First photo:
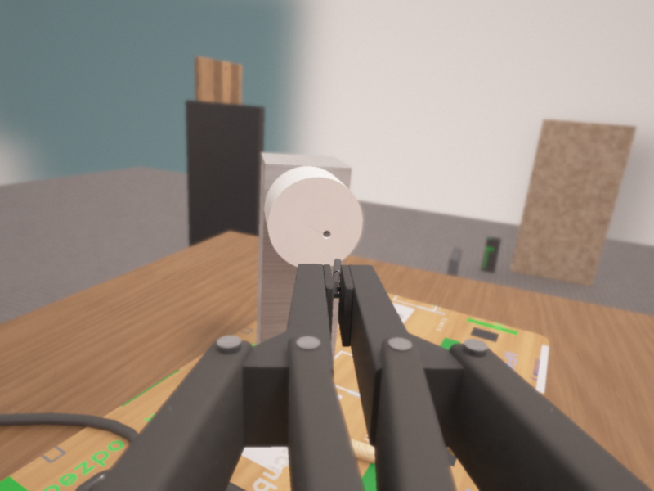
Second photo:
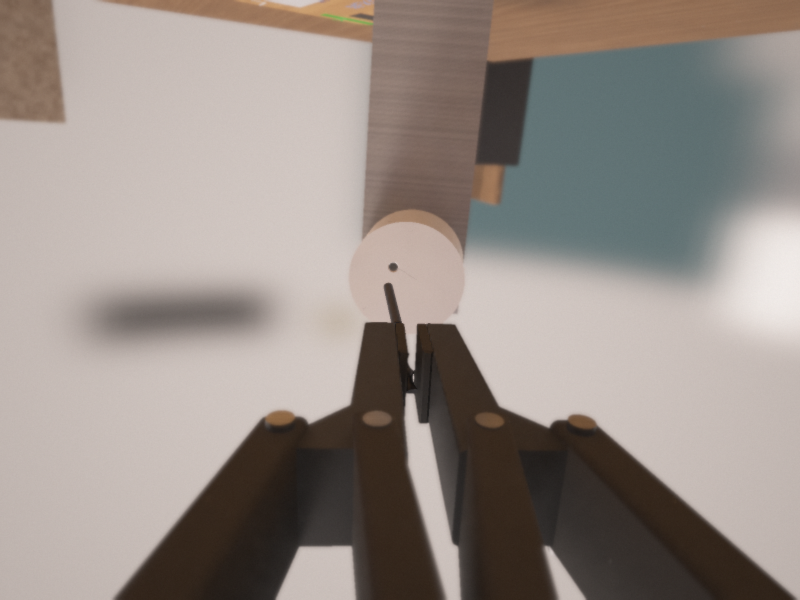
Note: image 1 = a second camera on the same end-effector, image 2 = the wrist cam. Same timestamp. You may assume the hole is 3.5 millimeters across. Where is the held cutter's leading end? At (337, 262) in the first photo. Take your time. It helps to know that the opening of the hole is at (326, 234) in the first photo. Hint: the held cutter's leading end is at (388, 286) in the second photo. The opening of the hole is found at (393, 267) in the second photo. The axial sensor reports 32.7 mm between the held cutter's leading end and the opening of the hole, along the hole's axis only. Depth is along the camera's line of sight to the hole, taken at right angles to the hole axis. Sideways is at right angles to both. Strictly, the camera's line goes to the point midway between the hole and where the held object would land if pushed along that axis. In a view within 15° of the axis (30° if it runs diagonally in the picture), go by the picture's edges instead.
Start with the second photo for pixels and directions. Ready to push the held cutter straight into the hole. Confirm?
No. Tilt the held cutter's tail end 15.3° left and 5.9° closer to the camera, pivoting on its leading end. Move the held cutter 1 mm left and 2 mm farther from the camera. Then guide it straight in.
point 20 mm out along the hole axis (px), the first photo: (335, 247)
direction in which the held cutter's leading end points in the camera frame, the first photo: [0.03, -0.14, 0.99]
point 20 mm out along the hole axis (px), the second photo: (387, 281)
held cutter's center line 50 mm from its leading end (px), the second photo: (409, 377)
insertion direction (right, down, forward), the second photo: [0.09, -0.30, 0.95]
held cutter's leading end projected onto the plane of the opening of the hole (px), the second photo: (397, 262)
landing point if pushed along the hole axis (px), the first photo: (323, 238)
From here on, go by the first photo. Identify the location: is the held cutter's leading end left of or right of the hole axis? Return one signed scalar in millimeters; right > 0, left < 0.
-2
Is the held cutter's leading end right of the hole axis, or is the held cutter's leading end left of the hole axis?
left
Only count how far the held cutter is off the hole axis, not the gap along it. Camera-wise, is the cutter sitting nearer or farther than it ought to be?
farther
